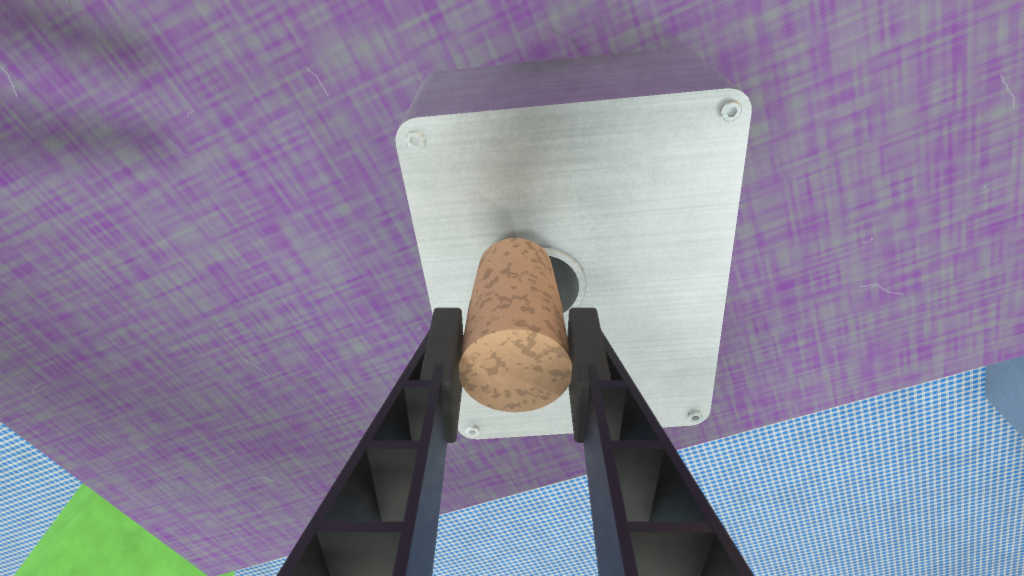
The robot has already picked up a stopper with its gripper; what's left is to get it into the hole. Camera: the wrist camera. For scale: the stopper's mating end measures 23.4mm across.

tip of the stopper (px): (515,269)
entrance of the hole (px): (539,288)
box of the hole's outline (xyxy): [500, 255, 578, 320]
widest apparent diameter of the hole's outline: 78 px
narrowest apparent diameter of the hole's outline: 64 px
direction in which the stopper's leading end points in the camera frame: [0.00, -0.58, 0.81]
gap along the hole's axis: 10.1 mm
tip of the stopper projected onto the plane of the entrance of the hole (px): (515,251)
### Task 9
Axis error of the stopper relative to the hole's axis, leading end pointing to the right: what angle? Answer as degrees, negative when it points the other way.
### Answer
0
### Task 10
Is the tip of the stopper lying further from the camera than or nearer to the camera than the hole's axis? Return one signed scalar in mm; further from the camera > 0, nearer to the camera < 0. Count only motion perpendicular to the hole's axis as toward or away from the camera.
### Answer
-13.5
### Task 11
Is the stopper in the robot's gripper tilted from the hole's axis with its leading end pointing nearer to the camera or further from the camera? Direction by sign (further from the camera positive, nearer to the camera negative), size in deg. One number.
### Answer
-2
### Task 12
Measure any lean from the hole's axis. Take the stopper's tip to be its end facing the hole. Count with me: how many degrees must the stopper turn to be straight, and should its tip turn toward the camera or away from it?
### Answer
2 degrees, away from the camera.
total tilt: 2 deg
